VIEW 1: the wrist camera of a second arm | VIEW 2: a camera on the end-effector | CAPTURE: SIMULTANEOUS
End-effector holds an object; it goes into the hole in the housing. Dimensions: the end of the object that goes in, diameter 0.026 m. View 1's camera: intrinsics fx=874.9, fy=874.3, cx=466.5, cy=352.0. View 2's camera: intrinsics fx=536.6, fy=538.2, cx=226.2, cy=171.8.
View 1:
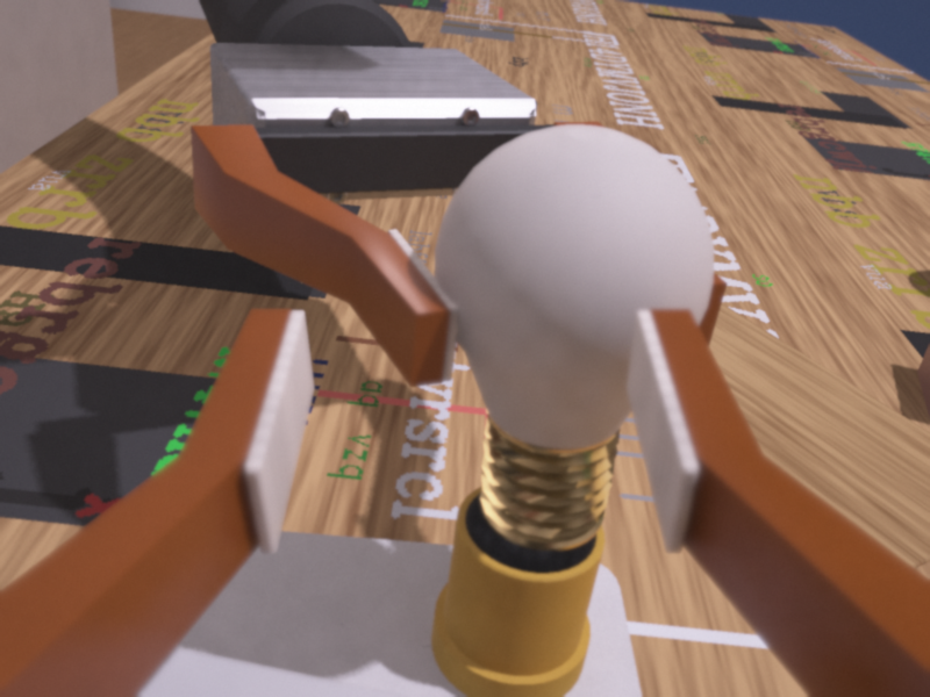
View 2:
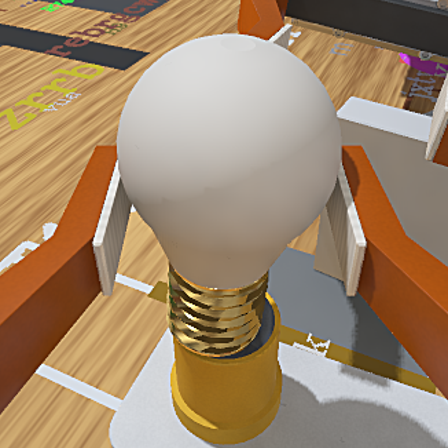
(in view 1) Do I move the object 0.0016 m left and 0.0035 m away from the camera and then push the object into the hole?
No. That move goes the wrong way. Tilt the object's back end 3° right and 2° away from the camera, pivoting on its lower end. Shift the object 0.0016 m left and 0.0035 m toward the camera. Then slide it straight in.
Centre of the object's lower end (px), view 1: (542, 509)
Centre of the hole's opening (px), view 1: (530, 525)
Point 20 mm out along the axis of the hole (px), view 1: (546, 445)
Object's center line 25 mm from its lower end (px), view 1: (554, 409)
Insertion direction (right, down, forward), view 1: [-0.11, 0.85, 0.51]
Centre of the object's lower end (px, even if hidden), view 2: (214, 318)
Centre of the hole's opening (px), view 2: (226, 317)
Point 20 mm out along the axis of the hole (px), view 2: (226, 265)
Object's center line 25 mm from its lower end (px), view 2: (220, 251)
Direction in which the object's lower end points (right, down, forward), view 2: [-0.07, 0.81, 0.58]
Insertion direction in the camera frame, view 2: [0.00, 0.81, 0.58]
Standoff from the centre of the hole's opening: 0.0018 m
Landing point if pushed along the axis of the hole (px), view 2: (214, 323)
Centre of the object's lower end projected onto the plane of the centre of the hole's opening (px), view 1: (540, 515)
